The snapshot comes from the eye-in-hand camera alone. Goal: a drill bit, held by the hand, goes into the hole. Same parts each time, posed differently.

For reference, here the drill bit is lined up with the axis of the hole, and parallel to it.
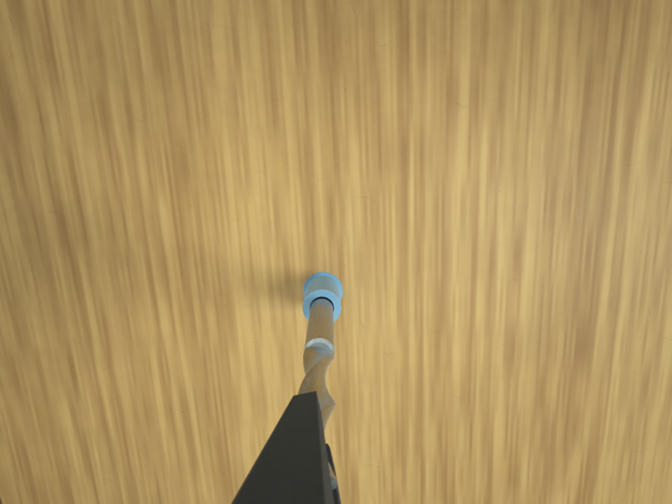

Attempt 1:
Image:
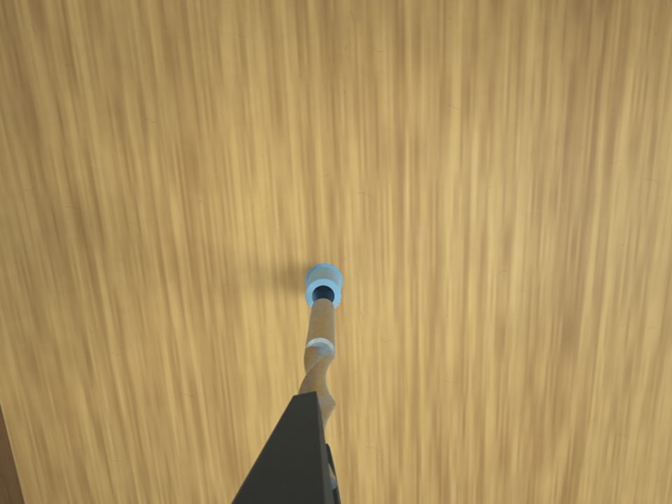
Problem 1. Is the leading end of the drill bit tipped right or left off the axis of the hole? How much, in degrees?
0°

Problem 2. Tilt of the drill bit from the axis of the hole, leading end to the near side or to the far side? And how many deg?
0°

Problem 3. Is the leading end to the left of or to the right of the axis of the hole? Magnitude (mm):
0.3 mm right

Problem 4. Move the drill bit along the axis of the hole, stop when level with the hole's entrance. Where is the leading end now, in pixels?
(323, 299)

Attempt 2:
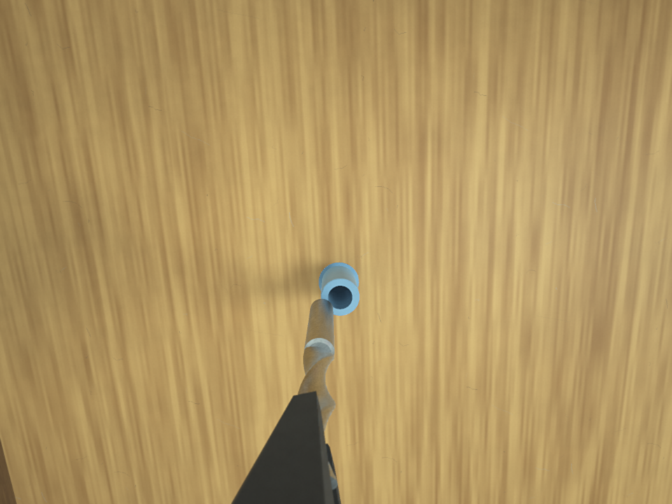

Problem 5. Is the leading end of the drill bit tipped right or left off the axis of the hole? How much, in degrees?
0°

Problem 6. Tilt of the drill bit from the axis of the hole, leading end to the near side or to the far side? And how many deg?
0°

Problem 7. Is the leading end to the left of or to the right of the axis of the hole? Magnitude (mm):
10.2 mm left

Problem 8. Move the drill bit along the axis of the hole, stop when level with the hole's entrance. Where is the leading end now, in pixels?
(321, 308)

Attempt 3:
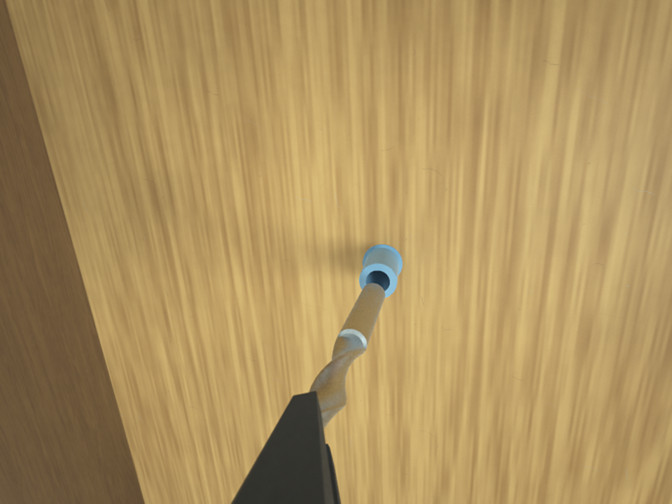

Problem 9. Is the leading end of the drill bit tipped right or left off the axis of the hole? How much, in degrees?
4° right

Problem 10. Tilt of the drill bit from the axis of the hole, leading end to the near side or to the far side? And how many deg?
0°

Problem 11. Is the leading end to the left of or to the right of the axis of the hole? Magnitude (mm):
0.6 mm left

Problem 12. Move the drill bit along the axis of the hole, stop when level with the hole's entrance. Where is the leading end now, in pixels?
(375, 285)

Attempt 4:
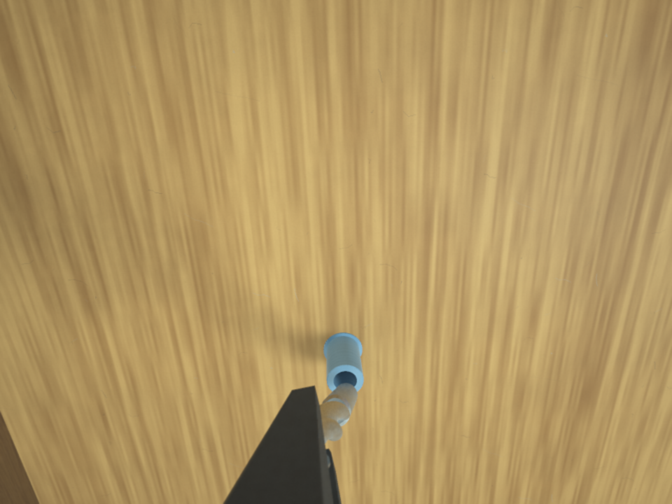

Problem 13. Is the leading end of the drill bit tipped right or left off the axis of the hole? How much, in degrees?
5° right

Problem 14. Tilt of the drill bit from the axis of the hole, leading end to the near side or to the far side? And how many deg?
34° to the far side

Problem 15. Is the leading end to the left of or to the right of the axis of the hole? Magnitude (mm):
0.1 mm left

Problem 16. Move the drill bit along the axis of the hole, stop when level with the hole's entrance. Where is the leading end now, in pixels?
(345, 381)

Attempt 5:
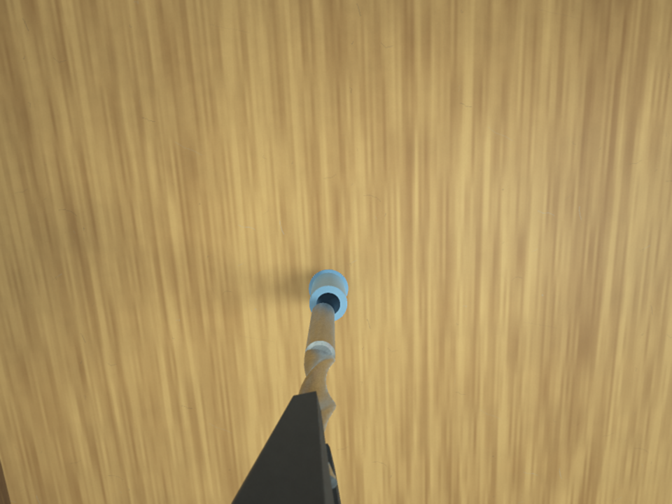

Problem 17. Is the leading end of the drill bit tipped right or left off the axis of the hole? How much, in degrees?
0°

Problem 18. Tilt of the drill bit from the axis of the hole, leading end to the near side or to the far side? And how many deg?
1° to the far side

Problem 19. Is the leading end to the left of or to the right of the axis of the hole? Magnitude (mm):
2.7 mm left

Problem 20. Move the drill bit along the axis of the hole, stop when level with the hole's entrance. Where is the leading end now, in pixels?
(323, 310)
